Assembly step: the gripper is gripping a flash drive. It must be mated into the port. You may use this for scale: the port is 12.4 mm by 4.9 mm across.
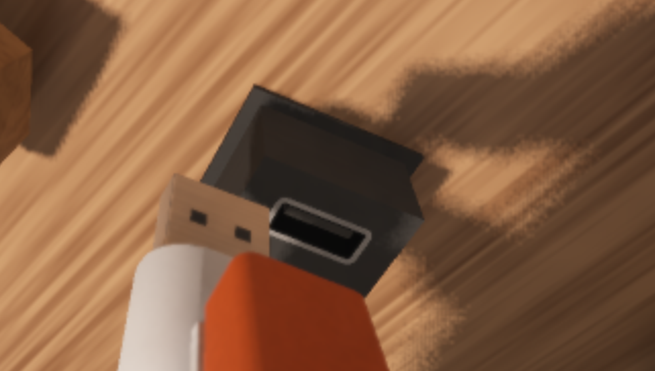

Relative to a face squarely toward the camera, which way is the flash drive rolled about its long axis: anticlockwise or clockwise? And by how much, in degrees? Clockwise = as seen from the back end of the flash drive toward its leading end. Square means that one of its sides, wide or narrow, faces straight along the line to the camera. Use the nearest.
clockwise, 22°
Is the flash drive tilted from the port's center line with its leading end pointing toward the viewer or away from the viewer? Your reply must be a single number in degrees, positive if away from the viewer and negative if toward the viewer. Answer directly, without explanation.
-7
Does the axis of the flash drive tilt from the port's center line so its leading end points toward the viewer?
yes
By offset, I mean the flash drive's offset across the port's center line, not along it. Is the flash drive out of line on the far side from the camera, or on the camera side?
On the camera side, 13.0 mm.
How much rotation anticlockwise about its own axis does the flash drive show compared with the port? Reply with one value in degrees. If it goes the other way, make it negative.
0
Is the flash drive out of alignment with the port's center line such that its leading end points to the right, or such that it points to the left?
right
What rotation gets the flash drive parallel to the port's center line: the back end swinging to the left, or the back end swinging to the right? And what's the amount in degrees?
right, 3°
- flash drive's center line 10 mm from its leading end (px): (210, 269)
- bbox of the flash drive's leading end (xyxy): [159, 170, 270, 231]
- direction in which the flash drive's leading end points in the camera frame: [0.10, -0.57, 0.81]
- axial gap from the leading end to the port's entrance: 9.7 mm
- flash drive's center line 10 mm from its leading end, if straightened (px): (213, 260)
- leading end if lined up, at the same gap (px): (324, 282)
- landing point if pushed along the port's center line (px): (216, 155)
